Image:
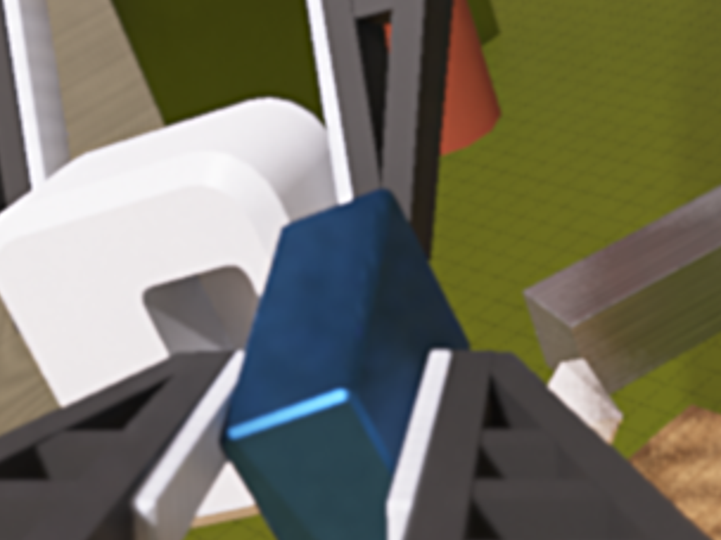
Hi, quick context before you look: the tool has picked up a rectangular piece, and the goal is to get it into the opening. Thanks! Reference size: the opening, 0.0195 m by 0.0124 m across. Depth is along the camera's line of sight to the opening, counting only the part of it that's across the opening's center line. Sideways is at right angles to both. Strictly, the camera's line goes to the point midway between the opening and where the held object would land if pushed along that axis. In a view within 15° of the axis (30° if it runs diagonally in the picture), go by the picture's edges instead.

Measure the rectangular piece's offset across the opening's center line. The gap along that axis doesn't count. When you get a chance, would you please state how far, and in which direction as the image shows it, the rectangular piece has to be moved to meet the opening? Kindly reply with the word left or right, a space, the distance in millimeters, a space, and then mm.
left 5.3 mm
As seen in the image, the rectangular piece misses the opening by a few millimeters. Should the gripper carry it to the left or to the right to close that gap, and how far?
To the left, 5.3 mm
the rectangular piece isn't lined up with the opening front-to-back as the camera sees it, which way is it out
forward, toward the camera
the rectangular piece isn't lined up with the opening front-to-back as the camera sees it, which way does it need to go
back, away from the camera
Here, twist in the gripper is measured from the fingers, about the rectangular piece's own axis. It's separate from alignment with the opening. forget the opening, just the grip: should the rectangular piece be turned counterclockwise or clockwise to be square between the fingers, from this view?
clockwise
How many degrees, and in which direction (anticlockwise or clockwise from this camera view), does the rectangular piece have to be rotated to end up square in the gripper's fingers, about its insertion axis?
22°, clockwise
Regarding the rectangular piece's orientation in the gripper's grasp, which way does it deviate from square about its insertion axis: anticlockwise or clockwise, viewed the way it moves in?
Anticlockwise
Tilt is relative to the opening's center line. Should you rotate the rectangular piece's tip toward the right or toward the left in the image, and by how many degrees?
Toward the right, 14°
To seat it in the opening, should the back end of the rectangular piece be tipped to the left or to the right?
left
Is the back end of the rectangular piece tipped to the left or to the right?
right
